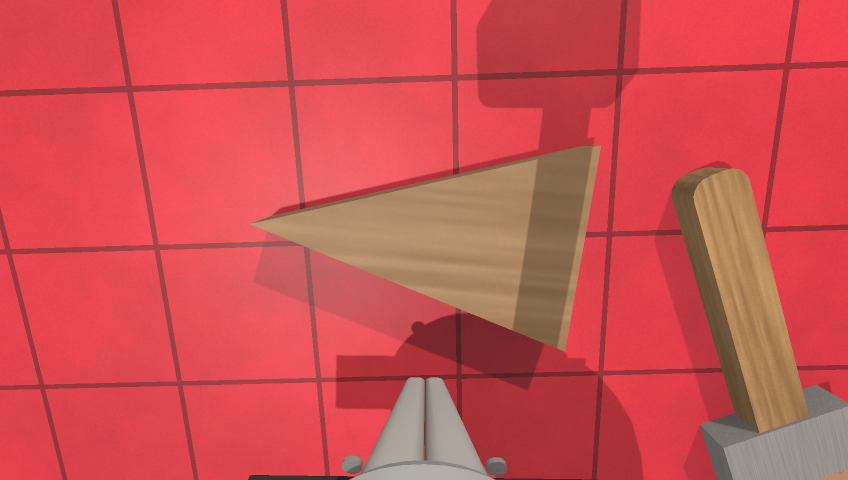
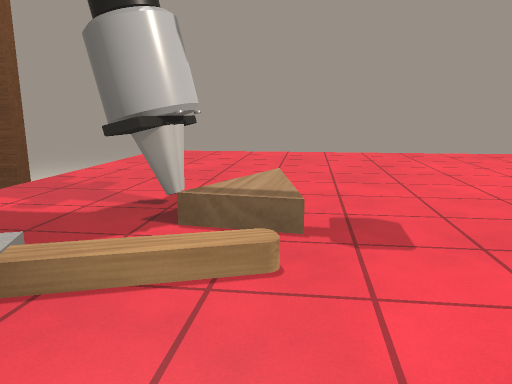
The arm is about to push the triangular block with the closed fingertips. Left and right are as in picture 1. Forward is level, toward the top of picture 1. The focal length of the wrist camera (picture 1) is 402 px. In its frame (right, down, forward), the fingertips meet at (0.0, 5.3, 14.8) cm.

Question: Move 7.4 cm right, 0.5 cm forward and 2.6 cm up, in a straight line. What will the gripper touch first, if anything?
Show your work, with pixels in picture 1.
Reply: Path of the gripper's tip: (424, 385) to (669, 418)
Height above the table: 0.7 cm to 3.3 cm
Nothing is in the way.
Answer: Nothing

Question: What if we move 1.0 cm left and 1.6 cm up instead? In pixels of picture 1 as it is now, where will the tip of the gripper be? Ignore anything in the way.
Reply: (395, 411)
